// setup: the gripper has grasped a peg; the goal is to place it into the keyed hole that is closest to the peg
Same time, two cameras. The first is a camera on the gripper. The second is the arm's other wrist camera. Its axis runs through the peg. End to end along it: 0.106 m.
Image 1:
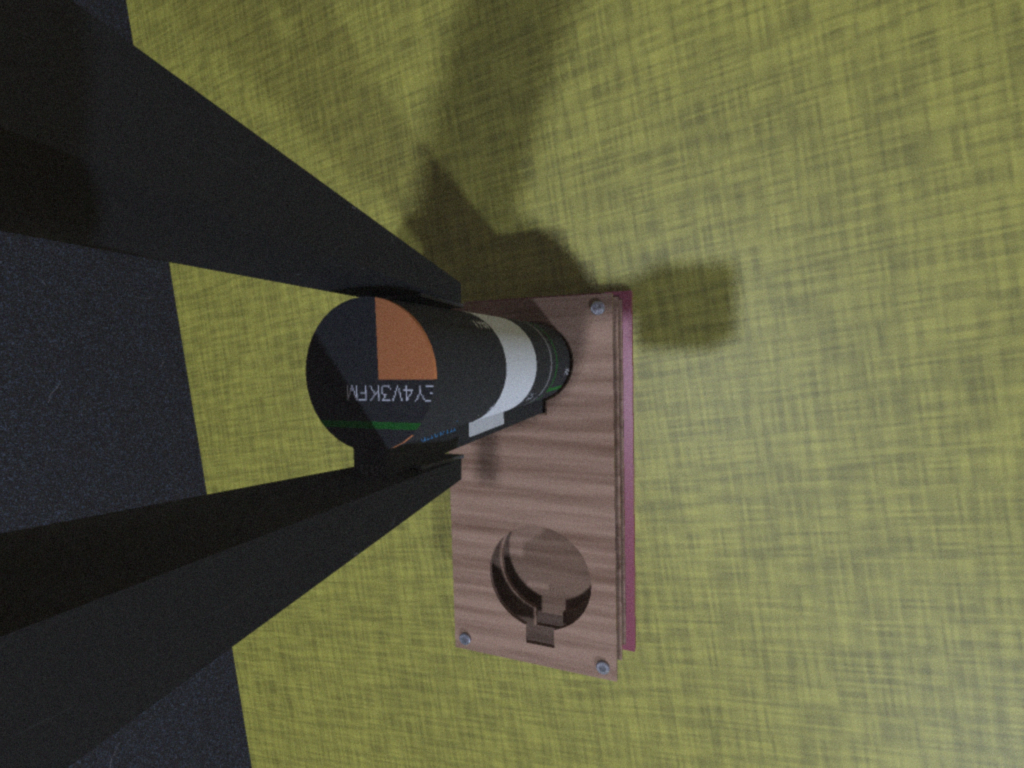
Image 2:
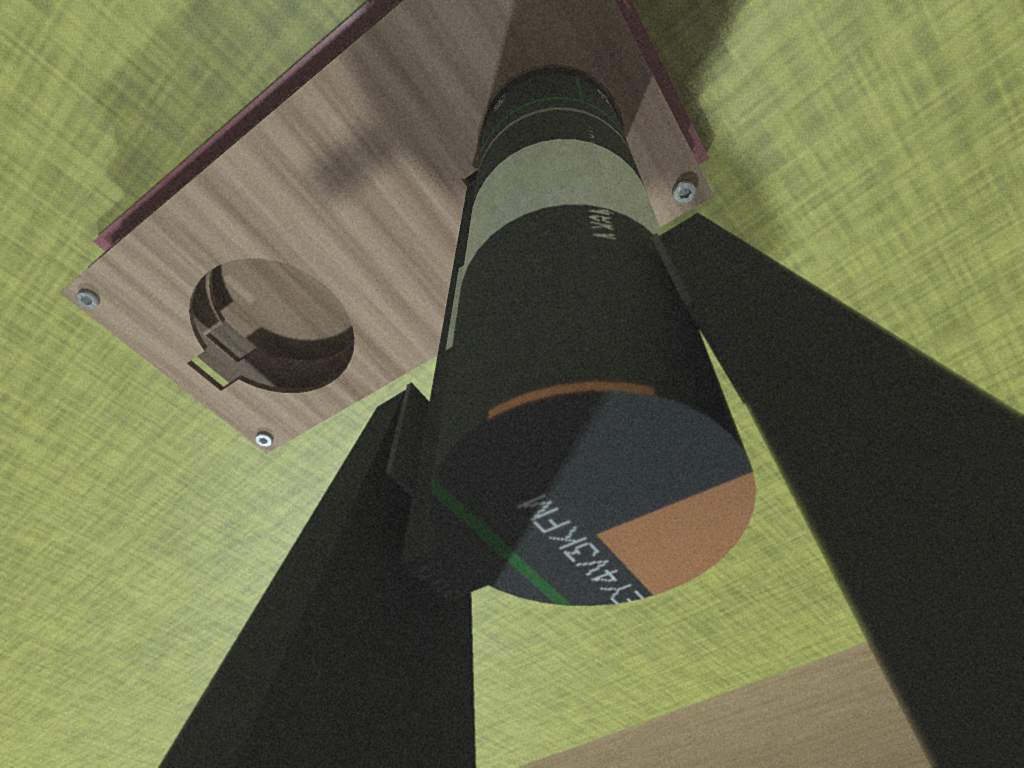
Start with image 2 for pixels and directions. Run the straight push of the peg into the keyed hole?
Yes. It's lined up and straight, so push it straight in.
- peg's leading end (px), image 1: [531, 361]
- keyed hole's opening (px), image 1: [533, 361]
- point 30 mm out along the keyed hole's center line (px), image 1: [507, 363]
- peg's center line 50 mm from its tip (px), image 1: [480, 365]
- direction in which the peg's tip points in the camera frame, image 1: [0.36, -0.07, 0.93]
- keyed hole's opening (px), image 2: [550, 144]
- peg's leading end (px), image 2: [551, 148]
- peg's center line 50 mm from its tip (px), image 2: [562, 251]
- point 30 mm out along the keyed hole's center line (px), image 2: [556, 196]
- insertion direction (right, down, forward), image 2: [0.01, -0.62, 0.78]
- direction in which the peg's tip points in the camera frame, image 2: [0.01, -0.62, 0.78]
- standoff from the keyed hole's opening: 2.8 mm
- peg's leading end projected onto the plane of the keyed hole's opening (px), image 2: [551, 144]
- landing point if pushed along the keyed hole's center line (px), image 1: [534, 361]
